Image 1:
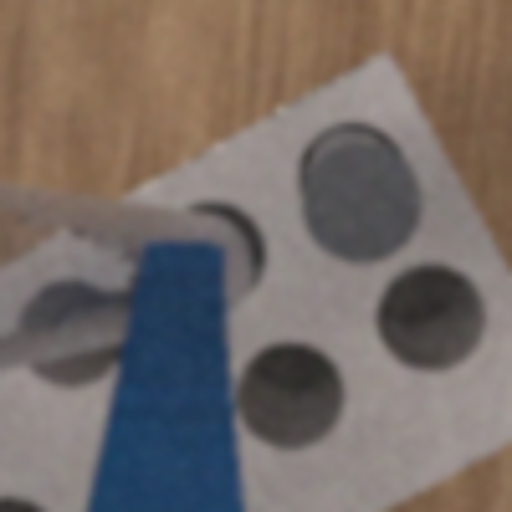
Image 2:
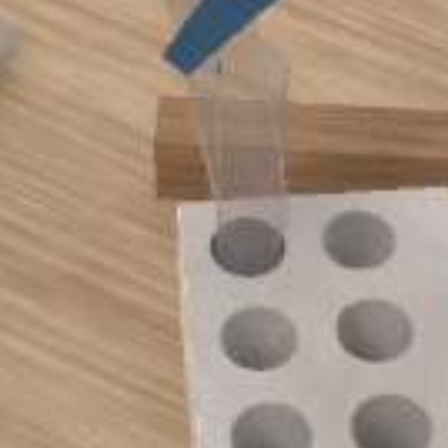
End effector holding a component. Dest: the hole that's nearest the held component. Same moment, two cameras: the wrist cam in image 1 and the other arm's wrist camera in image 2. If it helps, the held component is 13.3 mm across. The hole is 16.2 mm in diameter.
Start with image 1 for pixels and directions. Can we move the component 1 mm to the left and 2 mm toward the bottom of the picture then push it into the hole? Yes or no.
No. Tilt the component's tail end 7° to the right and 6° toward the bottom of the picture, pivoting on its tip. Then make that move, and guide it straight in.
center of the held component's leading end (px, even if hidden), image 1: (199, 267)
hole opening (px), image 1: (212, 255)
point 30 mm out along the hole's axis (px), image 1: (192, 282)
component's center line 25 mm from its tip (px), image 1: (150, 269)
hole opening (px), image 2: (259, 338)
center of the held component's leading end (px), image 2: (254, 216)
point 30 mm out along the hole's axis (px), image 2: (263, 244)
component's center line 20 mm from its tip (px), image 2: (240, 148)
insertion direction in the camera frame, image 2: [-0.03, 0.54, 0.84]
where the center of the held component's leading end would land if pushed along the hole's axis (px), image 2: (250, 328)
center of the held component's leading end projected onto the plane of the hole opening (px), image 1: (221, 239)
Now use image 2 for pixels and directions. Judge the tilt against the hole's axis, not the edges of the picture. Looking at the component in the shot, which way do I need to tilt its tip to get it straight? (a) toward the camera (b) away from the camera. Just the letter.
a
